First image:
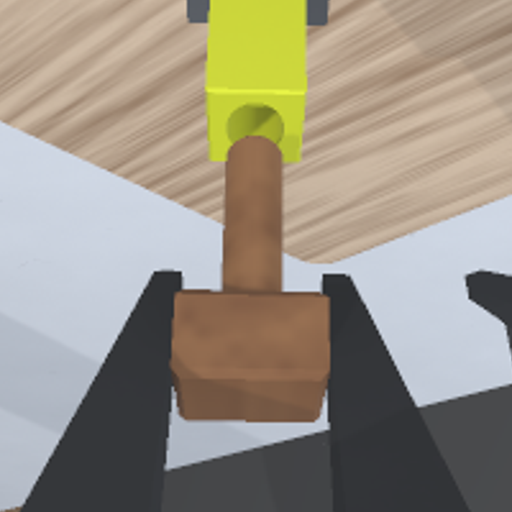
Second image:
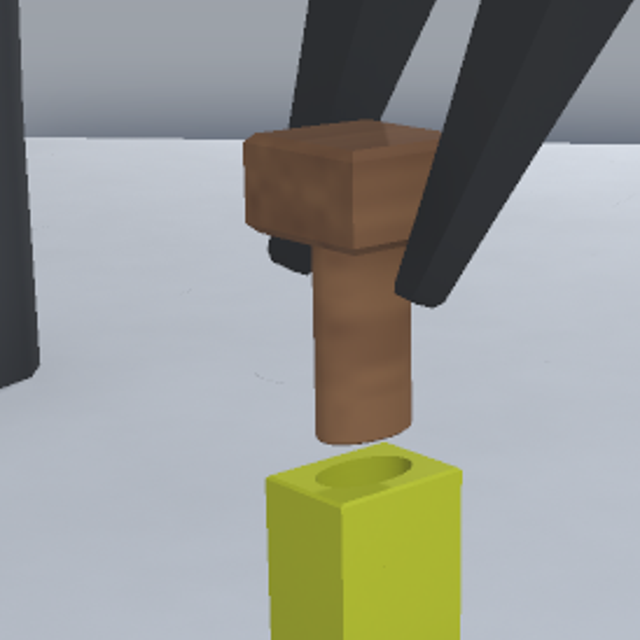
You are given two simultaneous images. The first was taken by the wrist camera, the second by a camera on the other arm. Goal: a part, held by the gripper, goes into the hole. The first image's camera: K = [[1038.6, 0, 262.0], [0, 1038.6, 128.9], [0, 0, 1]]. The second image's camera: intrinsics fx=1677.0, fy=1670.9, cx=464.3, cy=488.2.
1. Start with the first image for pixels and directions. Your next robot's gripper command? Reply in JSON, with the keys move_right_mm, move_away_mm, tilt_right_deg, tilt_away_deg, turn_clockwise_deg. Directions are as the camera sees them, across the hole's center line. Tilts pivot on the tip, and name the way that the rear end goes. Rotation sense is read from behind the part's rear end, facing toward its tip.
{"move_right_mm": 0.0, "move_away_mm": 0.1, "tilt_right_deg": 0, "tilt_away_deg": 0, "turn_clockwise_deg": 0}
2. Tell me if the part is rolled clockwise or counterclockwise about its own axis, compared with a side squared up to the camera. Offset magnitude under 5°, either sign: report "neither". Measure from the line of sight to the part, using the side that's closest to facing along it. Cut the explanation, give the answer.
neither
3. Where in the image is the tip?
(254, 158)
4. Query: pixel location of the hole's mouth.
(255, 129)
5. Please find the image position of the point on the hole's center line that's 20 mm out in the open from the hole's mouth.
(252, 257)
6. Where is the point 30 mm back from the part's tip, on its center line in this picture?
(250, 366)
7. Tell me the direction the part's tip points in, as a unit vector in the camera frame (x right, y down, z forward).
[0.01, -0.84, 0.54]
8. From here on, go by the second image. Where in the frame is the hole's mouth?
(364, 471)
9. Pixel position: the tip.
(364, 431)
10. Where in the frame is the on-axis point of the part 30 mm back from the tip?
(361, 174)
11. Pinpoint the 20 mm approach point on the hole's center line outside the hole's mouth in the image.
(362, 306)
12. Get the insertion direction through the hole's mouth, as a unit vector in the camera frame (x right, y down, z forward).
[-0.01, 0.94, 0.35]
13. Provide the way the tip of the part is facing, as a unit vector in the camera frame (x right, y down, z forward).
[-0.01, 0.94, 0.35]
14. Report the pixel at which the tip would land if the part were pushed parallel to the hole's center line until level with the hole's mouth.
(364, 471)
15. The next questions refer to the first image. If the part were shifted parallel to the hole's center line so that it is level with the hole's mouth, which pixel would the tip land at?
(255, 129)
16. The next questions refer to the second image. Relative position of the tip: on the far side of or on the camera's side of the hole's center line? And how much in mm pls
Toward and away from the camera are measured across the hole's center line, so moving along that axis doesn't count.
0 mm
